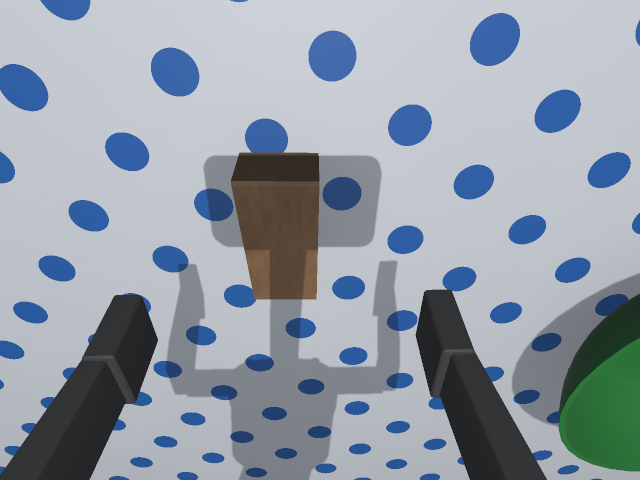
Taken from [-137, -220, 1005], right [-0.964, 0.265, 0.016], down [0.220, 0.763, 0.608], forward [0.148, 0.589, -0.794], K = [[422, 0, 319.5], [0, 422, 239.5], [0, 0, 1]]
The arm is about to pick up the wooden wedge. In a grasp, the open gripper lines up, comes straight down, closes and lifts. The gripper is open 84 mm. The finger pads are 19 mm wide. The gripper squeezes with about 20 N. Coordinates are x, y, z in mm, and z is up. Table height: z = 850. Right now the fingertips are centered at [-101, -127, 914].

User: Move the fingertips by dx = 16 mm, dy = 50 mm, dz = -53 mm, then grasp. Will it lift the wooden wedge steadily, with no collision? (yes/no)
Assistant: no

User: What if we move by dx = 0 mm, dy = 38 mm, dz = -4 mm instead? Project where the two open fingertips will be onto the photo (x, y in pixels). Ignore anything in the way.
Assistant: [205, 376] and [429, 371]

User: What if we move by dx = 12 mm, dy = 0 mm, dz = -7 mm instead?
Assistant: [123, 310] and [377, 306]

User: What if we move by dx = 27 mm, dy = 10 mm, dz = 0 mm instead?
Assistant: [94, 353] and [343, 349]

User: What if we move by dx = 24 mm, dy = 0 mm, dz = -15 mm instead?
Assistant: [103, 298] and [343, 294]

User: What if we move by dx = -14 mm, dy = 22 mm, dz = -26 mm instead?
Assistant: [232, 297] and [448, 293]

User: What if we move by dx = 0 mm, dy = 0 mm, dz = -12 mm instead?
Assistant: [162, 290] and [411, 286]
